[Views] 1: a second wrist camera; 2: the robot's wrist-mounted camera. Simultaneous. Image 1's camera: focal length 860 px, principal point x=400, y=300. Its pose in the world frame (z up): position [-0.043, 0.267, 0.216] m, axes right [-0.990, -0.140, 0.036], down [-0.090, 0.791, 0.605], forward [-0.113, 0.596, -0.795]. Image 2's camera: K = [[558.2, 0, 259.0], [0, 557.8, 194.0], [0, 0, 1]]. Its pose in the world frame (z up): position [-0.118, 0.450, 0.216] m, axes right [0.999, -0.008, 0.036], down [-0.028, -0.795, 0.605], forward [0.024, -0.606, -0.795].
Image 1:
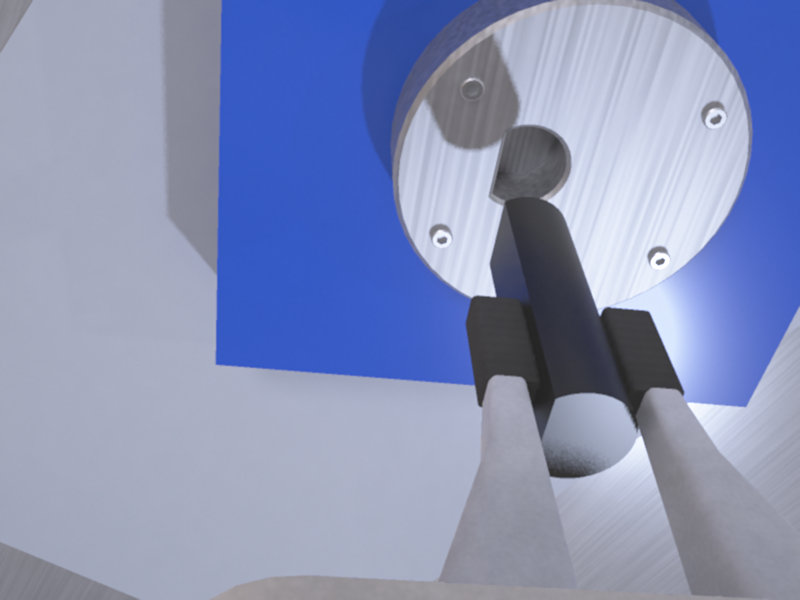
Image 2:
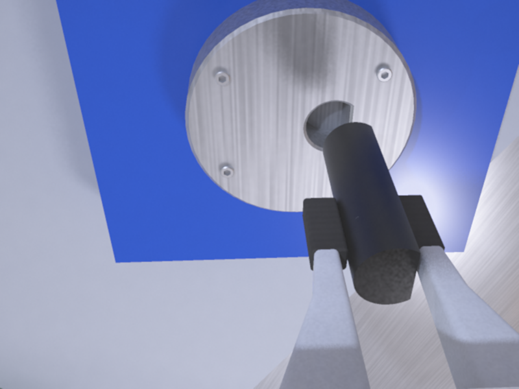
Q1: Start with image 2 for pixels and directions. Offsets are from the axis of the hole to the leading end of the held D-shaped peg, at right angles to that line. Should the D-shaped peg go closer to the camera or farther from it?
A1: Farther
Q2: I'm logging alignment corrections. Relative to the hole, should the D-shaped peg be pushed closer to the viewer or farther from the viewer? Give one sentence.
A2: It should be pushed farther from the viewer.
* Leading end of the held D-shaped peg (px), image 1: x=522, y=236
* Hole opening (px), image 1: x=524, y=167
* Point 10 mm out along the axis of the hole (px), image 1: x=531, y=191
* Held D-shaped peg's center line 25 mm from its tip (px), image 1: x=543, y=313
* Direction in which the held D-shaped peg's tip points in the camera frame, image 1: [-0.04, -0.61, 0.80]
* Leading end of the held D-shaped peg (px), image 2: x=352, y=147
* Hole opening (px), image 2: x=333, y=127
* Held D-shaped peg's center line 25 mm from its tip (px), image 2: x=367, y=197
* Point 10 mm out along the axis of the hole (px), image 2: x=337, y=142
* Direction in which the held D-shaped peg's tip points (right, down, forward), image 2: [-0.04, -0.61, 0.80]
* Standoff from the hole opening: 20 mm
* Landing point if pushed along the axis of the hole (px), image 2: x=342, y=115
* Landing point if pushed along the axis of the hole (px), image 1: x=508, y=185
